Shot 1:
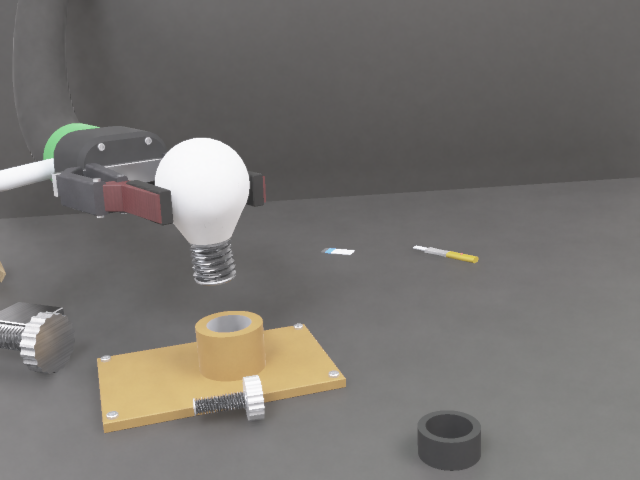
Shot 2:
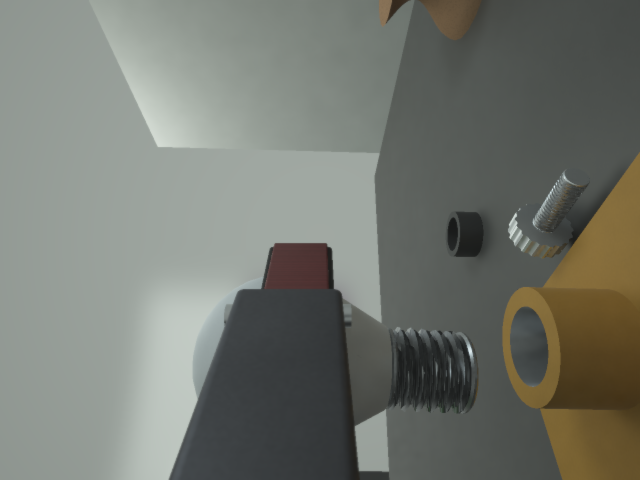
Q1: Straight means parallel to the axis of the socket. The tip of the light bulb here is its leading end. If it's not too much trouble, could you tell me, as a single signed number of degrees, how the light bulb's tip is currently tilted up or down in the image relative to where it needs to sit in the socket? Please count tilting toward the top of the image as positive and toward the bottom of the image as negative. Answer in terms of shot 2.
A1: -2.2°

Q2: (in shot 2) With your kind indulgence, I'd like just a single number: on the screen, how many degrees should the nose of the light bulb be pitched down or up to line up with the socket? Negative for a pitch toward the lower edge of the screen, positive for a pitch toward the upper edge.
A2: +2.2°

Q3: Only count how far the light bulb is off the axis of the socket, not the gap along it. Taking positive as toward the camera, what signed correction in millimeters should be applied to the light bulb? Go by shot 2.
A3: -9 mm

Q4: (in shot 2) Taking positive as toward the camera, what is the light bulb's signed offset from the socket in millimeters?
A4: +9 mm

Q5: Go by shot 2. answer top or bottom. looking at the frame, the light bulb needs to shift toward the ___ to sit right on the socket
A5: top

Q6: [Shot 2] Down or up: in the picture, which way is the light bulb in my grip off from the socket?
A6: down

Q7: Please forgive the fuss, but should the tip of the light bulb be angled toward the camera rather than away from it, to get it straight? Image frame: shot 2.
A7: Yes

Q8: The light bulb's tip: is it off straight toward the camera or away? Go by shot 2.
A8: Away, by 1.9°.
